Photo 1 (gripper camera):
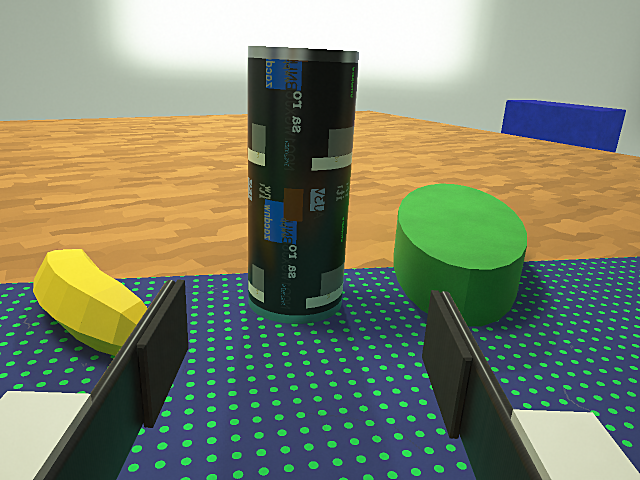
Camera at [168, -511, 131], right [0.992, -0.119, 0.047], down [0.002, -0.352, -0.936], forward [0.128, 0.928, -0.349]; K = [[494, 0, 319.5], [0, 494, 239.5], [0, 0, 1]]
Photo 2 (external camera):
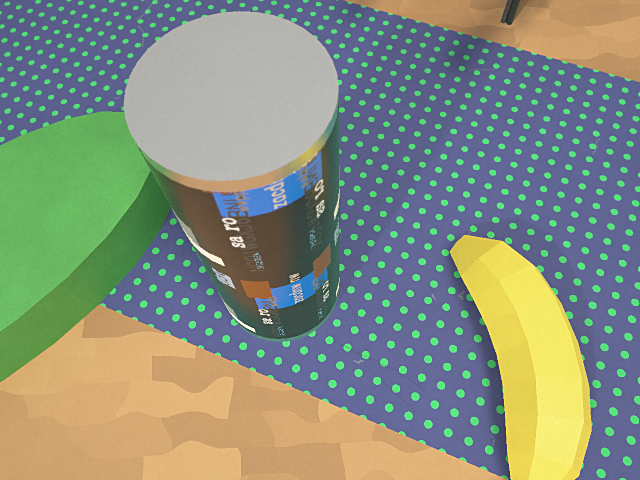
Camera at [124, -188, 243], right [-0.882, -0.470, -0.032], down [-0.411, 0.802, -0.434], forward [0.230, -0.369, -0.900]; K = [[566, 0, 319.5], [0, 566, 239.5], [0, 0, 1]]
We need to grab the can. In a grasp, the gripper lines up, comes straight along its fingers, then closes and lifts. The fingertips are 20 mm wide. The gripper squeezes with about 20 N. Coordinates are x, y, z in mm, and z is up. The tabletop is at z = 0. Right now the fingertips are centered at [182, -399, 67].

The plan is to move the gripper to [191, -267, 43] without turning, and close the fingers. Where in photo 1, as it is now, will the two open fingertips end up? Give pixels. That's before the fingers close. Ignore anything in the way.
[240, 231] and [358, 237]

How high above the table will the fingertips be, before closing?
43 mm

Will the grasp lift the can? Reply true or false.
true

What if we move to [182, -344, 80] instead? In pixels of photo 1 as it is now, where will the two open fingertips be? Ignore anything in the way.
[205, 206] and [381, 214]

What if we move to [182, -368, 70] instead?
[199, 259] and [396, 267]
